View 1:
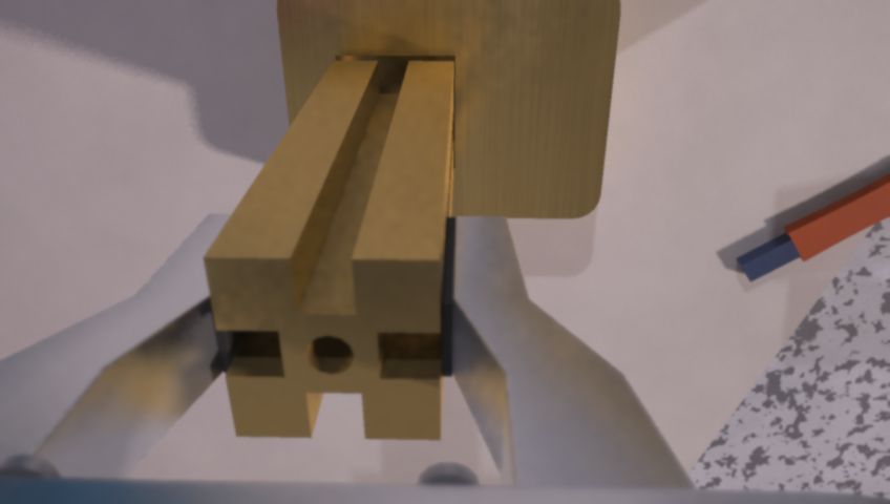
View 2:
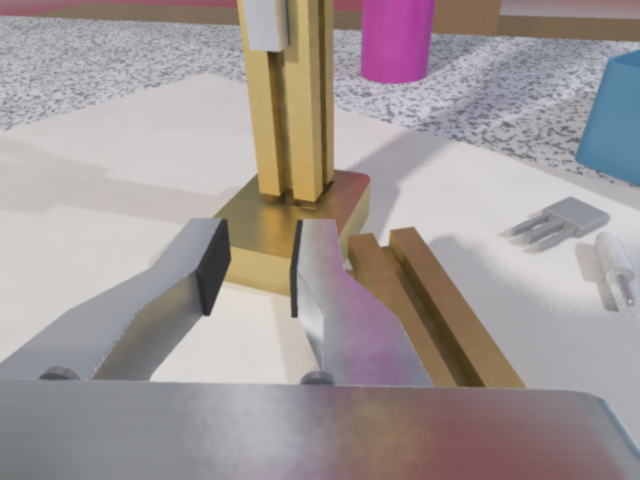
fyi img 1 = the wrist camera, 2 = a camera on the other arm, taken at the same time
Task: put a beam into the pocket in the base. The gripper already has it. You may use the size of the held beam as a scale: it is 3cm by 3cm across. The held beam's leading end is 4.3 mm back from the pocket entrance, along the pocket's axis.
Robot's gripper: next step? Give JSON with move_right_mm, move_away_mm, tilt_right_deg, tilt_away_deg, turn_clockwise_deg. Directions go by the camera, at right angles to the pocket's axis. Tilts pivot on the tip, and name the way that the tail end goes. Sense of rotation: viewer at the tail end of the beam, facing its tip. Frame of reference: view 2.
{"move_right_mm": 0.0, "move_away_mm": 0.0, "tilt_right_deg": 0, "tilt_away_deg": 0, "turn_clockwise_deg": 0}

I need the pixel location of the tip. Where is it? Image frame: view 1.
(395, 119)

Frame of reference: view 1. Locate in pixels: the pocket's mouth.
(397, 114)

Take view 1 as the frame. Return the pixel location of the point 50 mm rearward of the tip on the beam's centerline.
(373, 198)

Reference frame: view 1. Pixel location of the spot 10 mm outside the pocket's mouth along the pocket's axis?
(393, 126)

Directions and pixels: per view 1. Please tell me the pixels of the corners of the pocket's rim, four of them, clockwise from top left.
(334, 55), (455, 55), (454, 168), (343, 167)

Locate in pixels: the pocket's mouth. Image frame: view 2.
(298, 190)

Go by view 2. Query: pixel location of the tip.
(298, 183)

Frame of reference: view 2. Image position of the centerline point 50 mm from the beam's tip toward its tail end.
(292, 87)

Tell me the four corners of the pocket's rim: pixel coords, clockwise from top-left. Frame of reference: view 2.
(283, 173), (335, 181), (315, 209), (259, 199)

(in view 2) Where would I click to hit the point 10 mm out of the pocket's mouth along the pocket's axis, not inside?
(297, 173)

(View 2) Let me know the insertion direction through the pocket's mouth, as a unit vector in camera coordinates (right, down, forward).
[0.03, 0.81, 0.59]

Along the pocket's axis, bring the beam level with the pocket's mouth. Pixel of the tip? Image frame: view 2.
(298, 190)

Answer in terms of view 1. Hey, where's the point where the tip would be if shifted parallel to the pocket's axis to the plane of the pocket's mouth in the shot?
(397, 114)
